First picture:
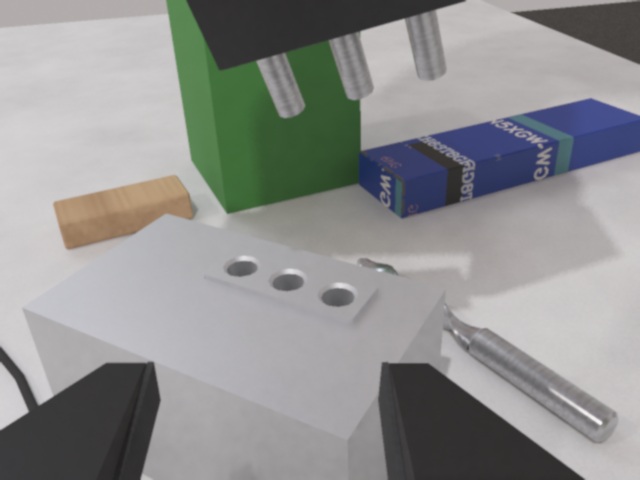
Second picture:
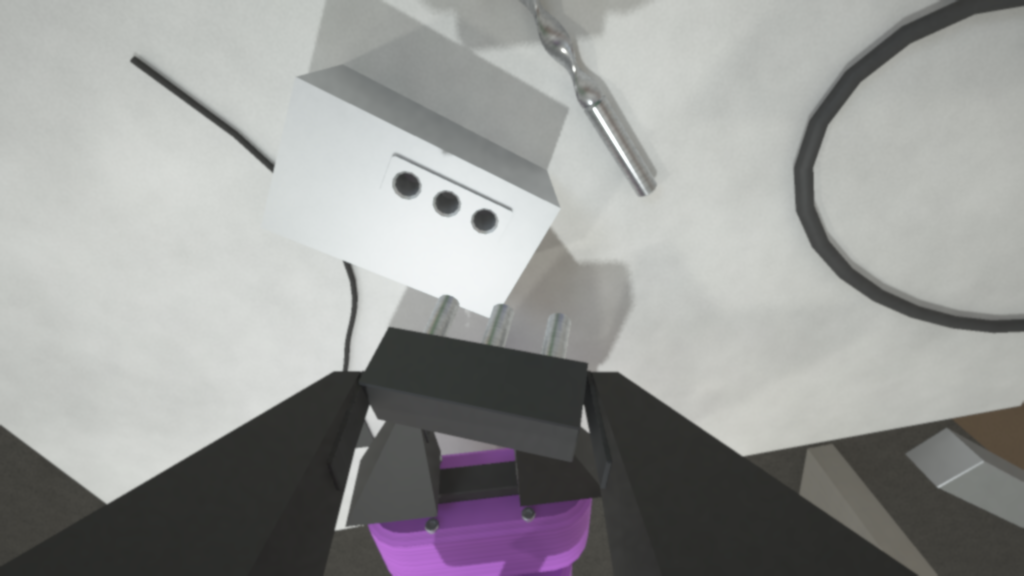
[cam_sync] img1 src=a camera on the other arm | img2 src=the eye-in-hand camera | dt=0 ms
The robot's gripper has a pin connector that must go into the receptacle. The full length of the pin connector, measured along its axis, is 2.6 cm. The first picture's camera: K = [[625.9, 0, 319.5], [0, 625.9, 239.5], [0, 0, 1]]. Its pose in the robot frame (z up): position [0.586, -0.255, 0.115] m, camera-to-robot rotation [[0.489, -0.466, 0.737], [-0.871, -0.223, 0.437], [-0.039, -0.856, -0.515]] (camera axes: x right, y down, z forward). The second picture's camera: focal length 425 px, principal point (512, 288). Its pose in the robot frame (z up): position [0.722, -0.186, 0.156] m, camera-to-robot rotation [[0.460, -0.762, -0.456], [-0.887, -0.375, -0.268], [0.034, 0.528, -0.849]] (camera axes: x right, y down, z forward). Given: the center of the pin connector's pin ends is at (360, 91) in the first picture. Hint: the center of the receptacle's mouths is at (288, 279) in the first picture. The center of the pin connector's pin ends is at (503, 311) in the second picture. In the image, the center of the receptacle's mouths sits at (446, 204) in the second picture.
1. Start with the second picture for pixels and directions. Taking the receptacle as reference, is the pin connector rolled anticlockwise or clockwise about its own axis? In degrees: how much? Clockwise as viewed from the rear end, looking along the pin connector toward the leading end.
26.4° anticlockwise
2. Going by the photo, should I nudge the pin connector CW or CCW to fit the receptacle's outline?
Nudge it 26.4° CW.
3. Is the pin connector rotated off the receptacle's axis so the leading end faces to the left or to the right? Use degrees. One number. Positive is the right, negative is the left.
12.3
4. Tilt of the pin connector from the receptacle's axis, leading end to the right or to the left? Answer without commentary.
Right
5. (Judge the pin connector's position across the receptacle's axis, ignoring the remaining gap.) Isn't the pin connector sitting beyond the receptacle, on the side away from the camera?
Yes
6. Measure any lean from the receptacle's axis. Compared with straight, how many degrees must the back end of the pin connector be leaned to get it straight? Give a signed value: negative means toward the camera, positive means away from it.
-16.6°
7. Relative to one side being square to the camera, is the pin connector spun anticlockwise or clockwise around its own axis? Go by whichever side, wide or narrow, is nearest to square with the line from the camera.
Anticlockwise
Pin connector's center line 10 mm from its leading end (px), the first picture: (343, 37)
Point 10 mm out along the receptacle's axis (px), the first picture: (284, 239)
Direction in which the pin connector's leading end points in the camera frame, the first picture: [0.30, 0.67, 0.68]
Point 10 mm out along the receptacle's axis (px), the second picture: (443, 217)
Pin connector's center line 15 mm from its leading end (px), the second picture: (484, 370)
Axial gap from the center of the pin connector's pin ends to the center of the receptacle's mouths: 43.0 mm
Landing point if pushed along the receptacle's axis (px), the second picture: (500, 228)
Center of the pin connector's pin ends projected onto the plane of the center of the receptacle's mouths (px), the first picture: (361, 300)
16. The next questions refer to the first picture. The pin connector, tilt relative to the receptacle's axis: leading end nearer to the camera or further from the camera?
Further
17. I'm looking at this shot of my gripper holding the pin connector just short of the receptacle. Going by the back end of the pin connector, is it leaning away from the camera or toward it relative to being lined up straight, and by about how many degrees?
Toward the camera, 13.9°
